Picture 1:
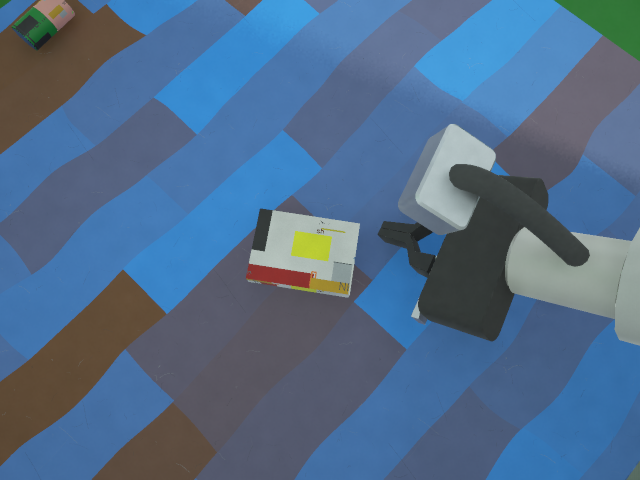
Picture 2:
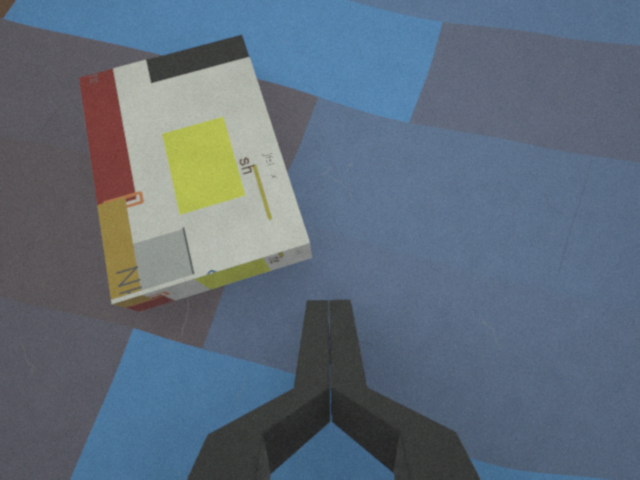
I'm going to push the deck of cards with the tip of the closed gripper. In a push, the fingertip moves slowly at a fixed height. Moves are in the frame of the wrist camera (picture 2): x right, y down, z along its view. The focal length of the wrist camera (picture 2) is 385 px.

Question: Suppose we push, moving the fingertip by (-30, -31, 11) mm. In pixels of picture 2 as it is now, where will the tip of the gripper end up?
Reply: (237, 216)

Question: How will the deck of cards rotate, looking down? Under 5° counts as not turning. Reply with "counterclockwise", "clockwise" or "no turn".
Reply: no turn

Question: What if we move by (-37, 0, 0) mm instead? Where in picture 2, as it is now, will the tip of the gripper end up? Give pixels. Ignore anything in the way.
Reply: (206, 317)

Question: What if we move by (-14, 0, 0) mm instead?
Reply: (282, 317)
